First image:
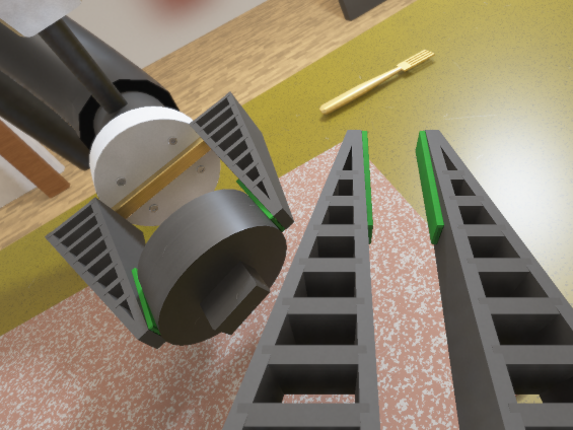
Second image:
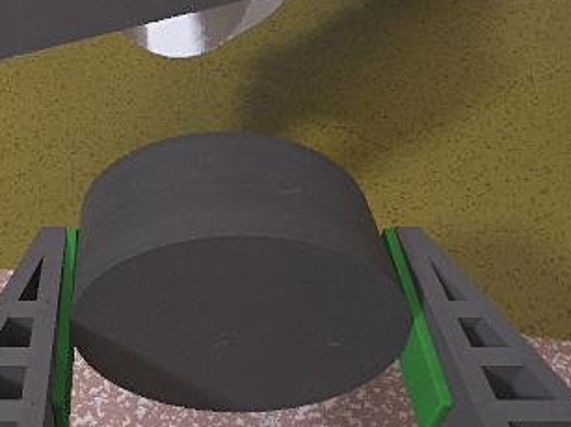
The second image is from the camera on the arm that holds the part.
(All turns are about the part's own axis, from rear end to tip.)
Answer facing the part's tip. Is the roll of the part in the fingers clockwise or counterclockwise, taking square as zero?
Counterclockwise
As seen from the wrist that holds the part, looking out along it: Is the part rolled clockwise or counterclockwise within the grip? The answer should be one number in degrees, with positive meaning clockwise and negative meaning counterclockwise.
7
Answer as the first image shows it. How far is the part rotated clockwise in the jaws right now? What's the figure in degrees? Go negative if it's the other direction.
-7
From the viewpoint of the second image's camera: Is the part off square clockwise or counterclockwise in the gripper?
Clockwise
